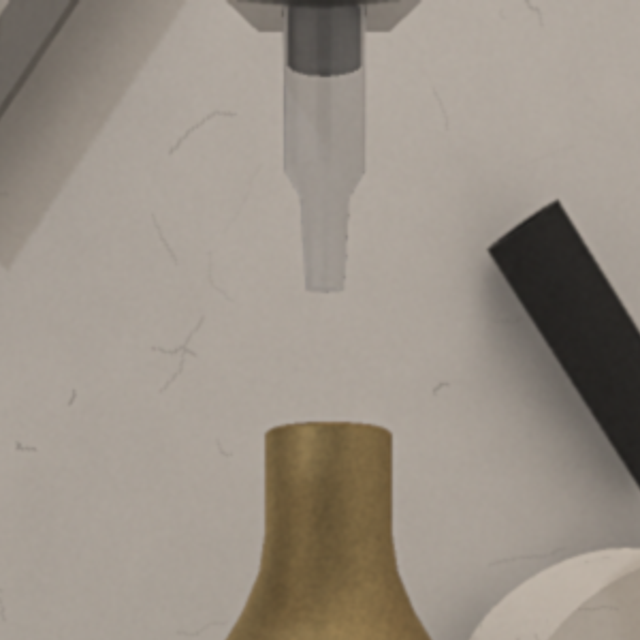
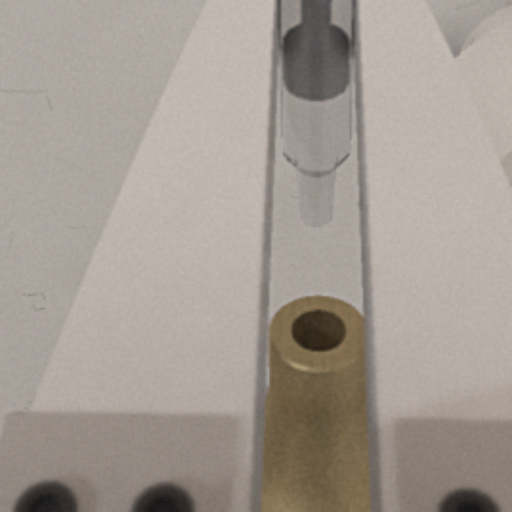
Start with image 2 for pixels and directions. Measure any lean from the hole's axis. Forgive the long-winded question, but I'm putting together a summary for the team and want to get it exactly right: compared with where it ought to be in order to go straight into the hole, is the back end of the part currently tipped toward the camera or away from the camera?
Toward

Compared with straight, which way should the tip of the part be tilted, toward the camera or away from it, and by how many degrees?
Toward the camera, 6°

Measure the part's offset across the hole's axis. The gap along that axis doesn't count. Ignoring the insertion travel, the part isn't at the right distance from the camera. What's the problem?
It's too far from the camera.
